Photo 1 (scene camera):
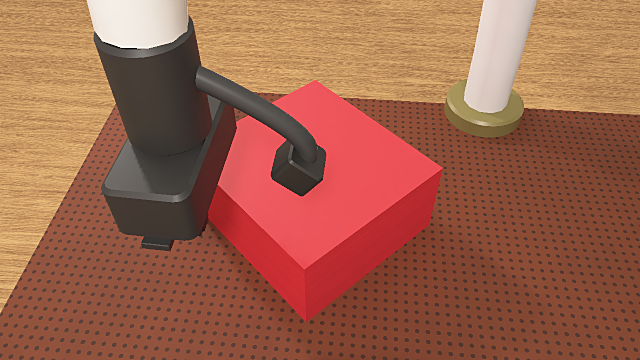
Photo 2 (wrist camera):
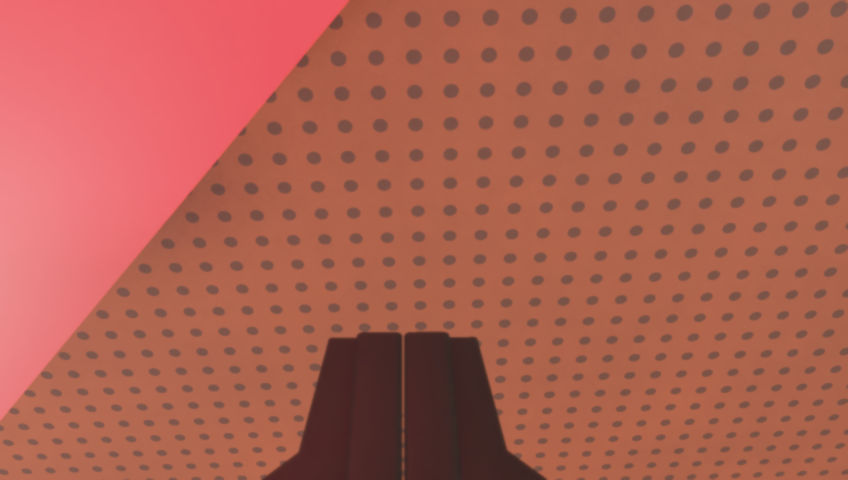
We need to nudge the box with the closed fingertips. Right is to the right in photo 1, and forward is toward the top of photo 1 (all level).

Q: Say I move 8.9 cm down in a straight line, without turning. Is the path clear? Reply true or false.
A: false
